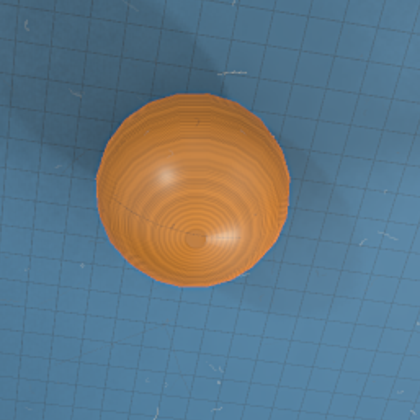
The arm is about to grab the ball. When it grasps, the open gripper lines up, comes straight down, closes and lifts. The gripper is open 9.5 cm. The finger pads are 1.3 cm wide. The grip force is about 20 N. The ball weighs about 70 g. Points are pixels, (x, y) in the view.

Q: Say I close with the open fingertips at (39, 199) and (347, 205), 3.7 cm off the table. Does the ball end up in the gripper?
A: Yes
